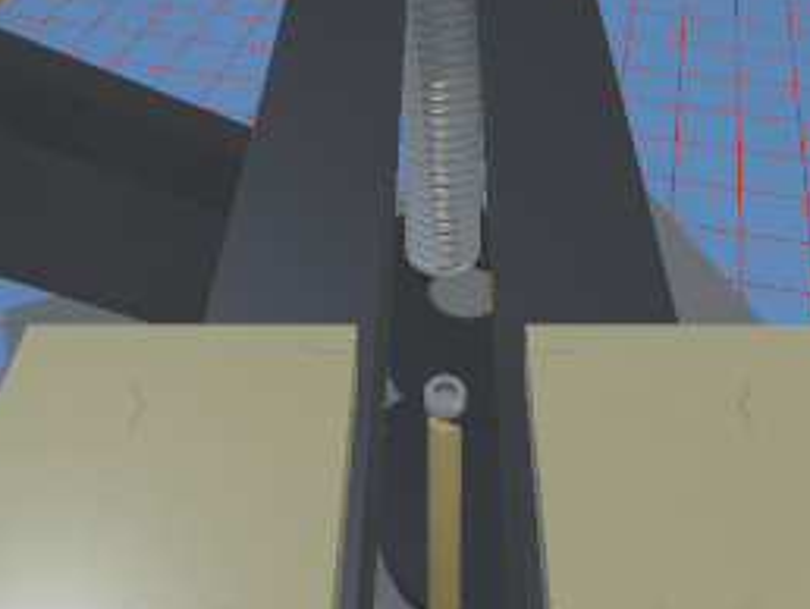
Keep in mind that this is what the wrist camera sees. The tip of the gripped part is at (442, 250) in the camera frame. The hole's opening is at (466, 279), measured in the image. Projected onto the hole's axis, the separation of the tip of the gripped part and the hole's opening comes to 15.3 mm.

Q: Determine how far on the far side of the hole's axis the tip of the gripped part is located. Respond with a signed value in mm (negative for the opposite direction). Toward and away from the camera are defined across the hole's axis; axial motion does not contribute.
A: -10.6

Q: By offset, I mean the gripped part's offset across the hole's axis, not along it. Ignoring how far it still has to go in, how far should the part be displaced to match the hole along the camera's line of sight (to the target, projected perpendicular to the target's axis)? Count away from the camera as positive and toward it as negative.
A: +10.6 mm

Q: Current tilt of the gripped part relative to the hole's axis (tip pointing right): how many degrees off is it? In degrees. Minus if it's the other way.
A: 0

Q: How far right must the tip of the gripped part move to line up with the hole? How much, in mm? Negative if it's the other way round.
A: 3.9

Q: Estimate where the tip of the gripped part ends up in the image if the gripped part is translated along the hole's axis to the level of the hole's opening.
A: (442, 328)

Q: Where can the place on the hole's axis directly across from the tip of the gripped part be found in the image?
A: (468, 204)
